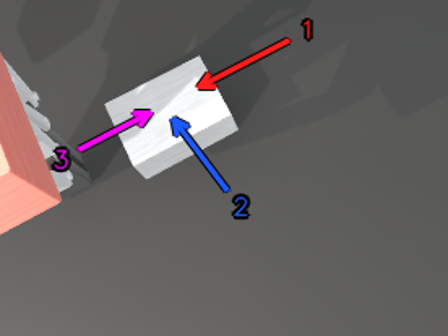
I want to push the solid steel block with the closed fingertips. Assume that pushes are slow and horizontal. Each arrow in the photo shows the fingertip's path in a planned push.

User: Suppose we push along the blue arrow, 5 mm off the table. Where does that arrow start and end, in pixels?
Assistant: From [226, 189] to [174, 119]

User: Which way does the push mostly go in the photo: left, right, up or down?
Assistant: up

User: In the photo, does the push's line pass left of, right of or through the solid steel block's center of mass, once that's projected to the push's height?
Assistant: Through it

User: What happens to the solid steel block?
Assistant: It slides along with almost no turn.
